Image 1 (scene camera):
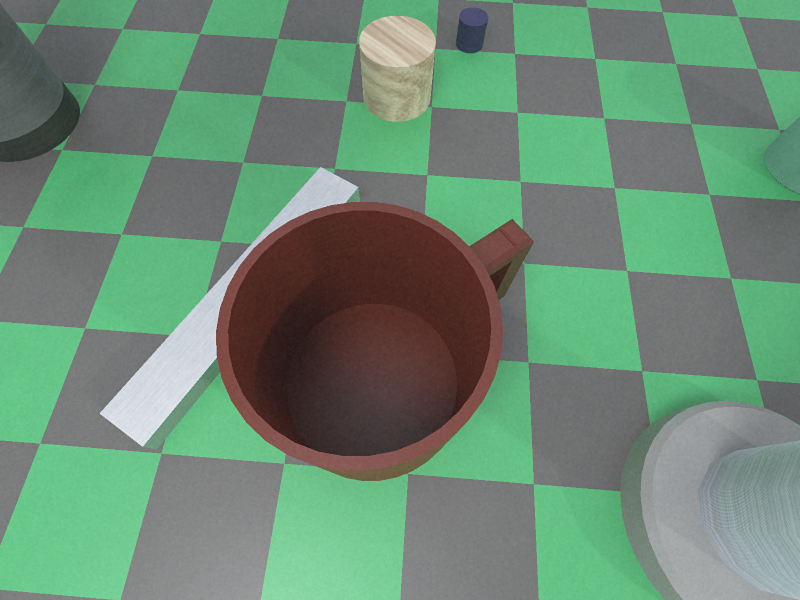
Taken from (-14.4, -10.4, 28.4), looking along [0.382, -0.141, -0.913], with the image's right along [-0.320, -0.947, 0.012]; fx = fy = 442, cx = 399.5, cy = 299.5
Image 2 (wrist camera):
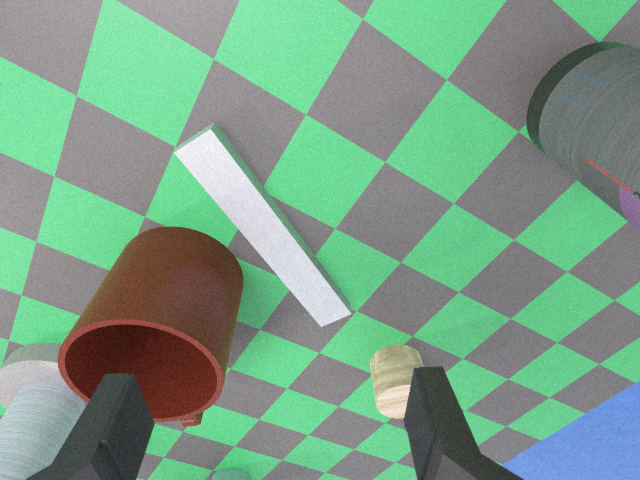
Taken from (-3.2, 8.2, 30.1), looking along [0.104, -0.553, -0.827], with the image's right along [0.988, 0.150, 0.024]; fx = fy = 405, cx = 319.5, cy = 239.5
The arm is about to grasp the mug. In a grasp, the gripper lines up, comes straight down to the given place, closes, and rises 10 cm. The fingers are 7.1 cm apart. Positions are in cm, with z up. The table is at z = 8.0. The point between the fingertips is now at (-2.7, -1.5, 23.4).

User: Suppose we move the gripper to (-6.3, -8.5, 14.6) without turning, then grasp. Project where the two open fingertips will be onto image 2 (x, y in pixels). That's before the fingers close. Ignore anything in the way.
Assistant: (142, 327) and (275, 325)

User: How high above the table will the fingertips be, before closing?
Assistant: 6.6 cm

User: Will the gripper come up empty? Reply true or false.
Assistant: false
